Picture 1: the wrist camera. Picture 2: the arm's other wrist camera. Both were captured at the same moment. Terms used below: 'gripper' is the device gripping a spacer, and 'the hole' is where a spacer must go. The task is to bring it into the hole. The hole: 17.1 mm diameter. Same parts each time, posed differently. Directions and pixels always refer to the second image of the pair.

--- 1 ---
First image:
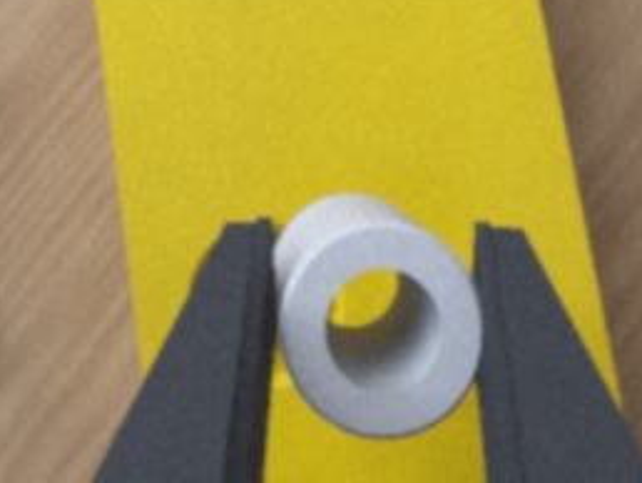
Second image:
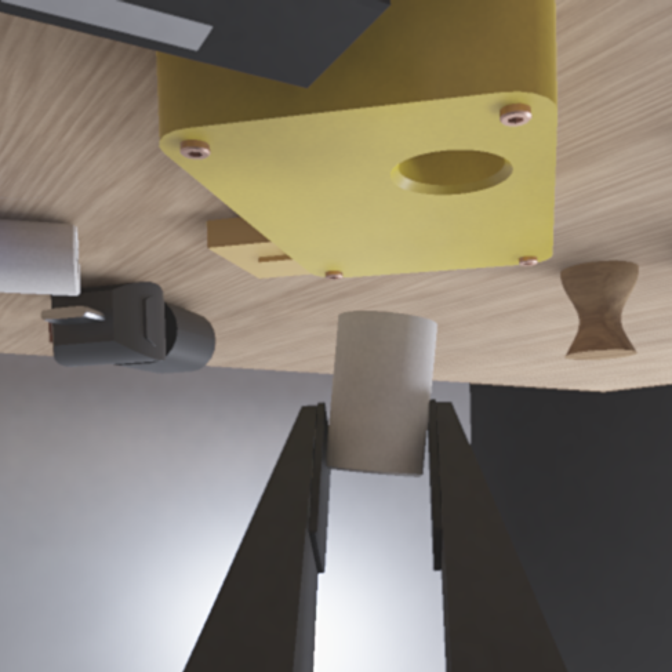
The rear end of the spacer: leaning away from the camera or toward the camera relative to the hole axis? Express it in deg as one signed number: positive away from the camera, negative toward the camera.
1

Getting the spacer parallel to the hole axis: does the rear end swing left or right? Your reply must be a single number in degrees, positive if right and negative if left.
7

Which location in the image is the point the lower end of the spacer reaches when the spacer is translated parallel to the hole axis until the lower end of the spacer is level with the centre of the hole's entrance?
[384, 191]

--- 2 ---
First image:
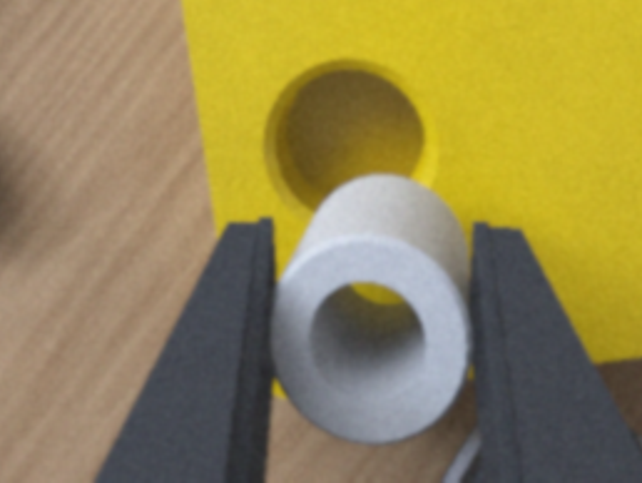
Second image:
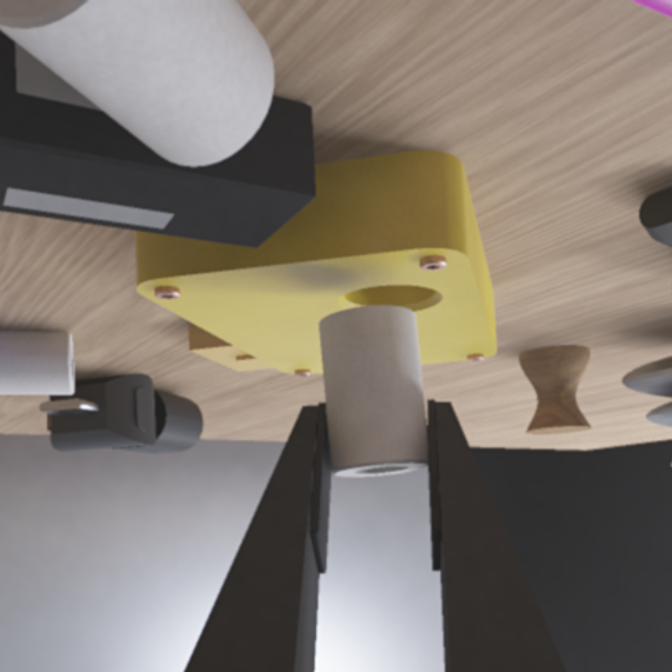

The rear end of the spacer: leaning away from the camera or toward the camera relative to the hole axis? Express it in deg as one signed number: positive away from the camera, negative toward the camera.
-2

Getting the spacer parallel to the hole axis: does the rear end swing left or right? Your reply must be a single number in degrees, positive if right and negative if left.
-3

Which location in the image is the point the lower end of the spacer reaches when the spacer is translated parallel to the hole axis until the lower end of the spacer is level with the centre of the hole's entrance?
[365, 285]

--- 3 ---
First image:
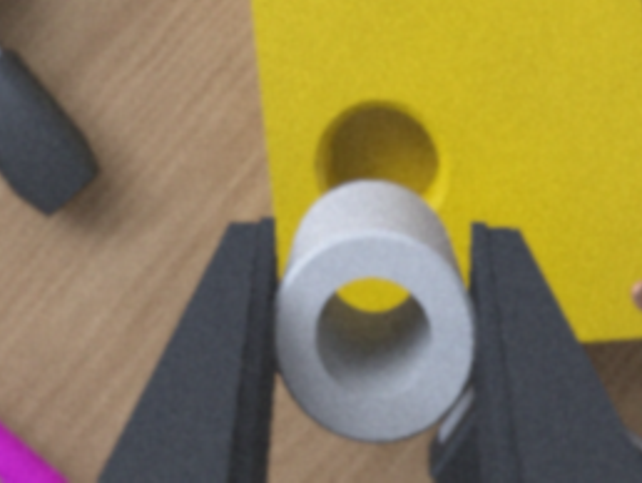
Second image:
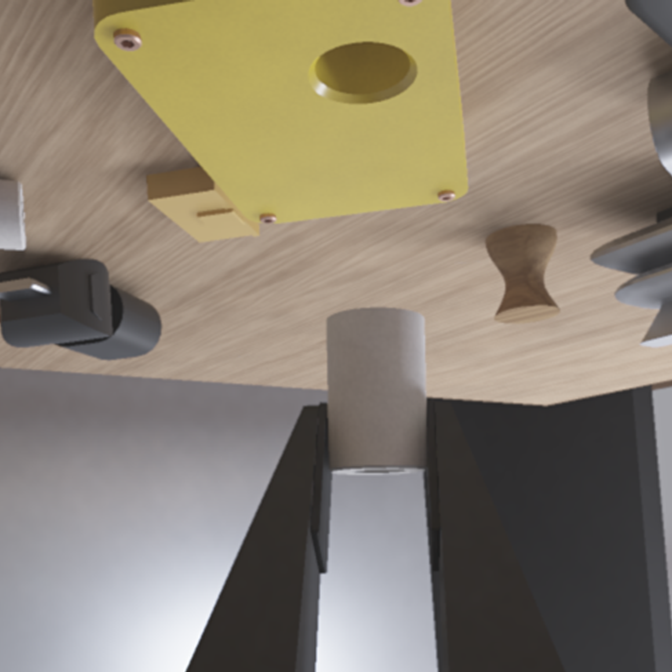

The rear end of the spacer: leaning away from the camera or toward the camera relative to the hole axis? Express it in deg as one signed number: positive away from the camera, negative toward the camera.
0

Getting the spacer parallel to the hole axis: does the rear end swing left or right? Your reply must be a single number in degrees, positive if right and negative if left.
3

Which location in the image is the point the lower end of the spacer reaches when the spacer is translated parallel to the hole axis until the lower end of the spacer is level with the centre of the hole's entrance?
[356, 64]

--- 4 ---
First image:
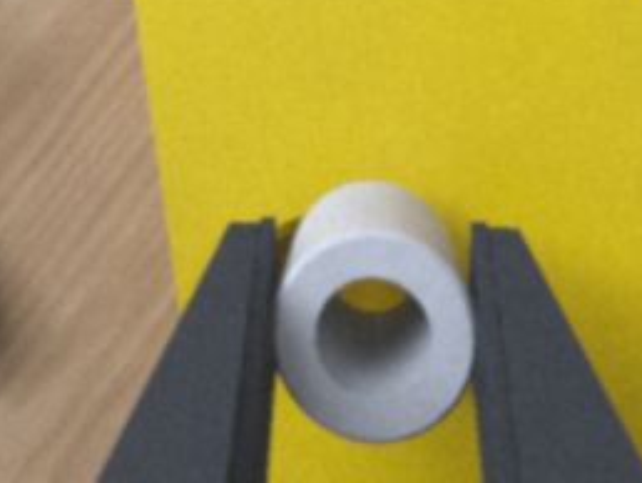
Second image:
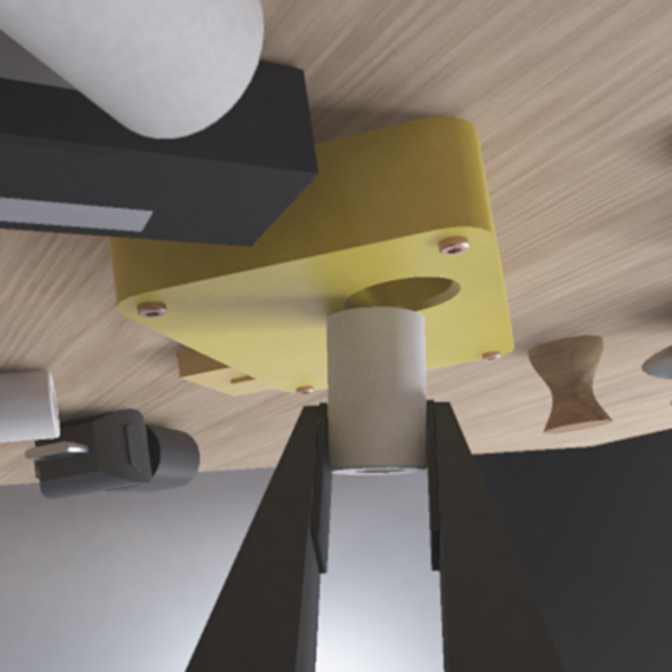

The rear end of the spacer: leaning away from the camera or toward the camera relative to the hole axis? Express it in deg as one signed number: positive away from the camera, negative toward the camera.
1

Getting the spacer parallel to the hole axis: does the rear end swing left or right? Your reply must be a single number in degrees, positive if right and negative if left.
7

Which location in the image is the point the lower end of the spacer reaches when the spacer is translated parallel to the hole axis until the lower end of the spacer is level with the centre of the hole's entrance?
[373, 310]
